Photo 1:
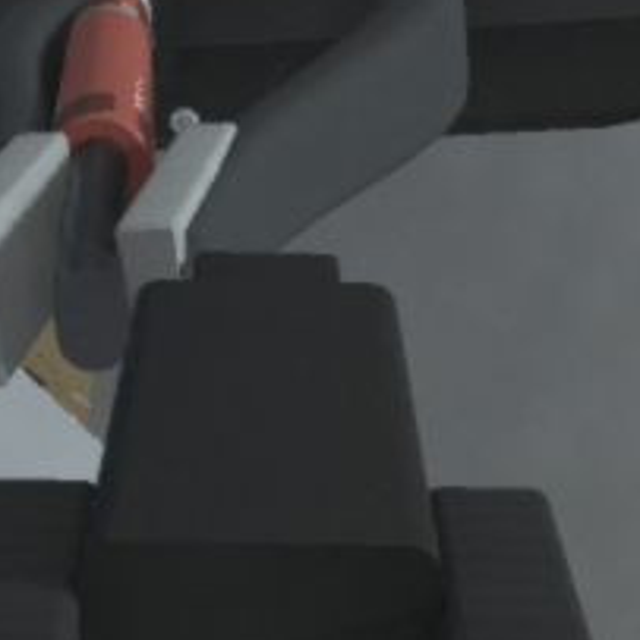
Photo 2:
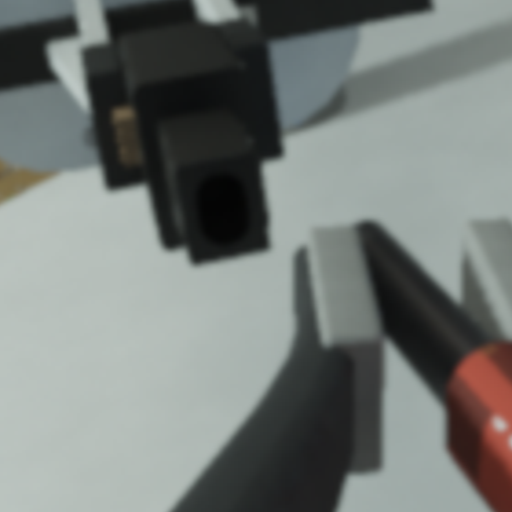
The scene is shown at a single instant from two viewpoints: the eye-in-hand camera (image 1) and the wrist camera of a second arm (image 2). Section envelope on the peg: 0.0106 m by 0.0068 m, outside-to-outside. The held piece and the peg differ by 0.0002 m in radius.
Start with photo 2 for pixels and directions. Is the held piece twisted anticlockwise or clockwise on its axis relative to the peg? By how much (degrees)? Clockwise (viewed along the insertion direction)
clockwise, 7°
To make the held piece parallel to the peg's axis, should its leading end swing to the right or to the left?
right
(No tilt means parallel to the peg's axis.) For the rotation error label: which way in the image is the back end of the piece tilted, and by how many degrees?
Right, 5°
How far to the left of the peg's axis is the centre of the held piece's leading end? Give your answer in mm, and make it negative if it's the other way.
15.5
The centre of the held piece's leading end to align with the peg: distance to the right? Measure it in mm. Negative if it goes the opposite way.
15.5
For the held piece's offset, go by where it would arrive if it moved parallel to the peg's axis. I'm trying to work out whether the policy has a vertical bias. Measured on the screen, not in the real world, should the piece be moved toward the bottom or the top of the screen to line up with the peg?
Bottom
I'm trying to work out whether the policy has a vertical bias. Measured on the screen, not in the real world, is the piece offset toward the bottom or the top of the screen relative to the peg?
Top
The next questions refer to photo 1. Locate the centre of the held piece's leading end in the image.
(264, 337)
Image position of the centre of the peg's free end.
(91, 320)
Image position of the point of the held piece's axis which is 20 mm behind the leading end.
(262, 453)
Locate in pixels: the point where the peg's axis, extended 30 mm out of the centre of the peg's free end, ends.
(79, 479)
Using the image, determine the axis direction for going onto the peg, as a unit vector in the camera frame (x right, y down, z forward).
[-0.07, -0.36, 0.93]
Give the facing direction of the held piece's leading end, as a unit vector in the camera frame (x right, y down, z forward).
[0.01, -0.37, 0.93]
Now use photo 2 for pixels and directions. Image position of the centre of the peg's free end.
(364, 256)
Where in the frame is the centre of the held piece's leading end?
(223, 209)
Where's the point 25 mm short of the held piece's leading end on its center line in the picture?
(200, 153)
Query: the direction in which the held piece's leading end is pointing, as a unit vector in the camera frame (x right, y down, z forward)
[0.18, 0.19, -0.97]
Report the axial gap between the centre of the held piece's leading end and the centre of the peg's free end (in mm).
15.1 mm
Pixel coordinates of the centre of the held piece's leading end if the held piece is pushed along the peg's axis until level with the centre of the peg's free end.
(249, 250)
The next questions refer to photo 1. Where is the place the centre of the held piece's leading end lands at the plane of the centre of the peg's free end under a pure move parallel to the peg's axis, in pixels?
(253, 270)
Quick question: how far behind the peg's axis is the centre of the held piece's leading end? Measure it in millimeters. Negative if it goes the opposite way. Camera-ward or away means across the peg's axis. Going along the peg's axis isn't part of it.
-4.2
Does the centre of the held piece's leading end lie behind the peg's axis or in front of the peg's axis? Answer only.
in front
